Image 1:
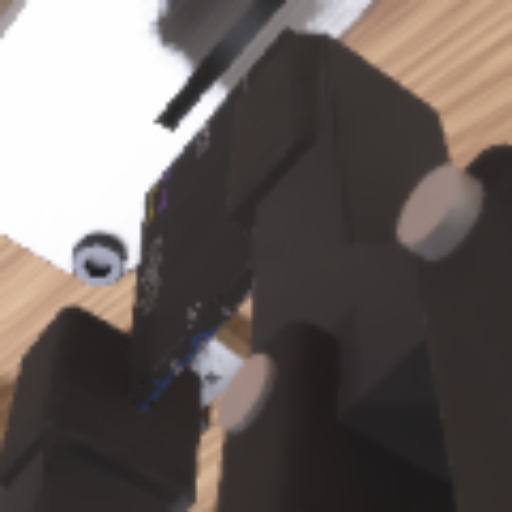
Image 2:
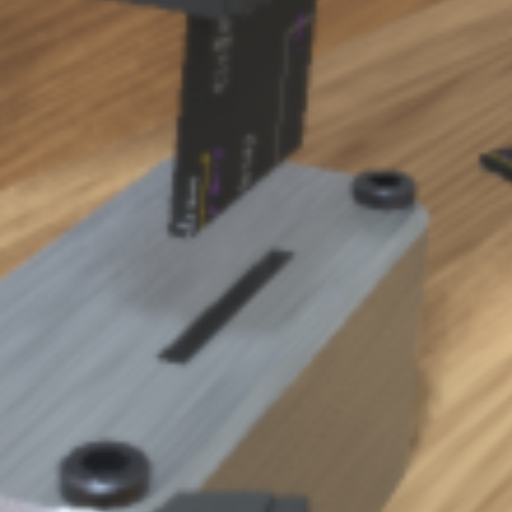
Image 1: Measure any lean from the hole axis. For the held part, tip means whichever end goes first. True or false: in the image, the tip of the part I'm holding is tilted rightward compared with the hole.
False
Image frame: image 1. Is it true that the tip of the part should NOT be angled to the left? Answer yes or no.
yes
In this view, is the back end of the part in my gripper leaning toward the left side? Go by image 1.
No
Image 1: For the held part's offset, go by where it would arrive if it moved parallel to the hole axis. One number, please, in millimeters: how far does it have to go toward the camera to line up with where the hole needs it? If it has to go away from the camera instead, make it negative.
+1.6 mm
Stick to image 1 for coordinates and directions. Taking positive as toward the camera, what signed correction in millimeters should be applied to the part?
+1.6 mm
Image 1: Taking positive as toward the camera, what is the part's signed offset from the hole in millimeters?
-1.6 mm
